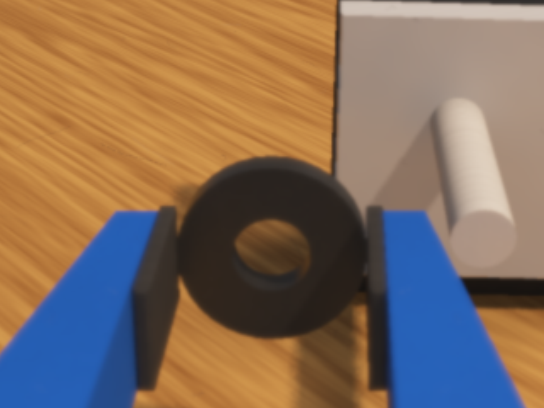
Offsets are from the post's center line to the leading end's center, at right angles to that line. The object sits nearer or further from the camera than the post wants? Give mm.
Nearer, 2.4 mm.
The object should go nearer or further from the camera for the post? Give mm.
Further, 2.4 mm.
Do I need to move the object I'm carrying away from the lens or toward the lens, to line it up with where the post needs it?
I need to move it away from the lens.
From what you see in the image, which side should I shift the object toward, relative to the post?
The right
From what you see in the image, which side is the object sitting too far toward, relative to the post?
The left
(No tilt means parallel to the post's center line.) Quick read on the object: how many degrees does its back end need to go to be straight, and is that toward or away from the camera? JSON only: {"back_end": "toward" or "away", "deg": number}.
{"back_end": "away", "deg": 3}
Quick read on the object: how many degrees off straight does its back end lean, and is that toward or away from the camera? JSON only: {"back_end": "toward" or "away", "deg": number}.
{"back_end": "toward", "deg": 3}
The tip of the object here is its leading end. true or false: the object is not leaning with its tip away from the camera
false
